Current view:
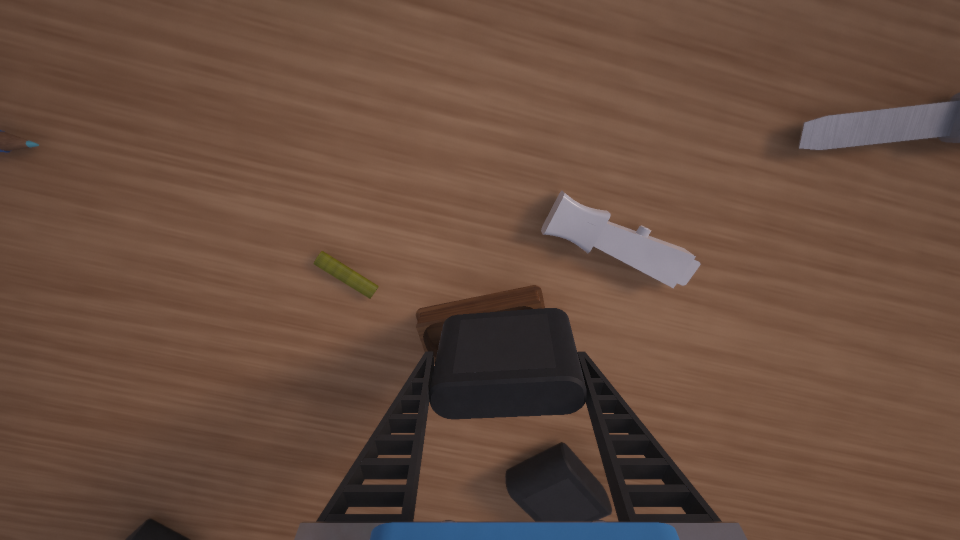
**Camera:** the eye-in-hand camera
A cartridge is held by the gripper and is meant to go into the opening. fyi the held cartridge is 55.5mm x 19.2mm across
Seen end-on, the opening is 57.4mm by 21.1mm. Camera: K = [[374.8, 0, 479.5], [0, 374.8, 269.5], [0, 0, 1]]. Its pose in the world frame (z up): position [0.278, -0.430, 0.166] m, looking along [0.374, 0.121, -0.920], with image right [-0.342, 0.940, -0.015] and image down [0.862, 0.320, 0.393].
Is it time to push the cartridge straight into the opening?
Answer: Not yet. Tilt the cartridge's rear end 2° to the right and 7° toward the viewer, pivoting on its leading end. Twist it 6° anticlockwise, as seen from its rear end. Move the cartridge 10.8 mm to the left and 9.6 mm away from the viewer. Then guide it straight in.
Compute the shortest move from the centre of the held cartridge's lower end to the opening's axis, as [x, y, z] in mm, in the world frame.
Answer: [12.9, -6.3, 0.0]
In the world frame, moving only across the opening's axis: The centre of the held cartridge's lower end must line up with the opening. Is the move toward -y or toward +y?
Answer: -y
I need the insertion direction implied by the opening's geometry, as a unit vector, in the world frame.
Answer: [0.00, 0.00, -1.00]
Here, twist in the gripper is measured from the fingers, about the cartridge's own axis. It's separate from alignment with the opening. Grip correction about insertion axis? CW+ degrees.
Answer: +7°
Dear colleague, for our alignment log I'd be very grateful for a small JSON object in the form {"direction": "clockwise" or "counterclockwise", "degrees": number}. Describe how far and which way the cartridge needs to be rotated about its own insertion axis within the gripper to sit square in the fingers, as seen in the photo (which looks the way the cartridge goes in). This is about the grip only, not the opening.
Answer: {"direction": "clockwise", "degrees": 7}
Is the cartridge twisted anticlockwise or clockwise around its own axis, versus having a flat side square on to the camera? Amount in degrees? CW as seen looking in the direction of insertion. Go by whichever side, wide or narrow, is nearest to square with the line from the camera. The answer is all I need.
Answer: 5° anticlockwise
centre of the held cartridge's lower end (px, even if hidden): (505, 327)
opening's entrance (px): (482, 333)
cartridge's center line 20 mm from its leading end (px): (505, 359)
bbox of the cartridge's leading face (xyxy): [446, 308, 566, 344]
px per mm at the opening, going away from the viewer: 1.8
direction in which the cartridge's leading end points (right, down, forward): [0.05, -0.51, 0.86]
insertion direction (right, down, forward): [0.02, -0.39, 0.92]
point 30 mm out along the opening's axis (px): (481, 374)
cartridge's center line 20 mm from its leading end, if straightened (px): (507, 354)
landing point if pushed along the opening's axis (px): (504, 315)
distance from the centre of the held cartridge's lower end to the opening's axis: 14.4 mm
